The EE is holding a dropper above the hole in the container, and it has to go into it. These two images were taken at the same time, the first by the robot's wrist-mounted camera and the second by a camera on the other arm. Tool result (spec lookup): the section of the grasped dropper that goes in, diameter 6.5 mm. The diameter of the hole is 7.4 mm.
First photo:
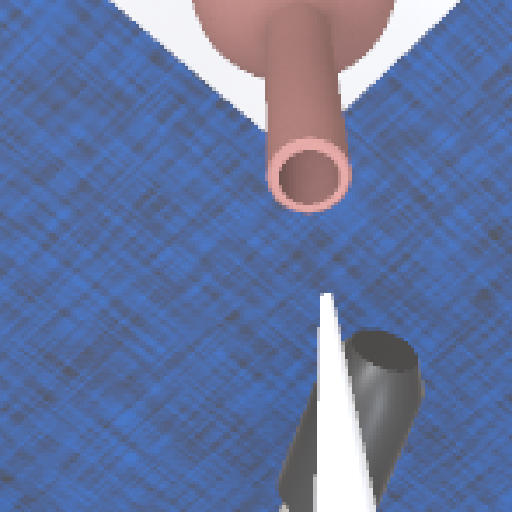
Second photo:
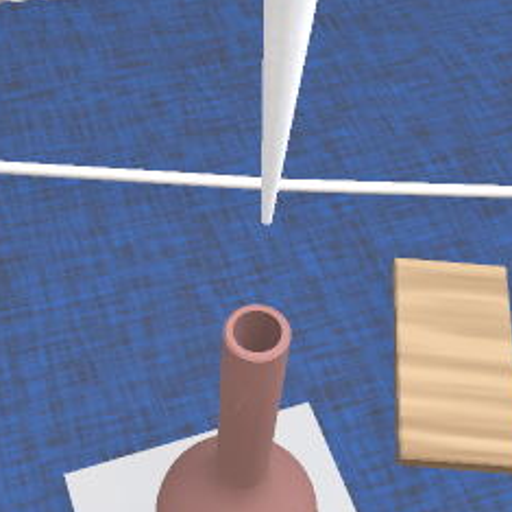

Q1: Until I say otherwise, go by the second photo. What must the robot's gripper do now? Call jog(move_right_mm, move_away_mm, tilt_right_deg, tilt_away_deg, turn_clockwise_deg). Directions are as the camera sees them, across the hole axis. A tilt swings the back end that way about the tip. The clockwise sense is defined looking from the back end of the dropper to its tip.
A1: jog(0.5, 0.7, 0, 0, 0)
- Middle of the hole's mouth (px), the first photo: (309, 177)
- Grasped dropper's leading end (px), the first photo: (326, 298)
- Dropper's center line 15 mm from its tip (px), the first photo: (334, 385)
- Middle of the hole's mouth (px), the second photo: (257, 331)
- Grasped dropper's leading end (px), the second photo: (266, 220)
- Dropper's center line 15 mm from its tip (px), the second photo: (275, 133)
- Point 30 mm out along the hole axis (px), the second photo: (272, 197)
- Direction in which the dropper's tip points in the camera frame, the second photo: [-0.05, 0.52, 0.85]
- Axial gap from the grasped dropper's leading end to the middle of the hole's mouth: 26.4 mm
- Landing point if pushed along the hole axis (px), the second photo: (253, 334)
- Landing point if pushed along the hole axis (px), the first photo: (316, 179)
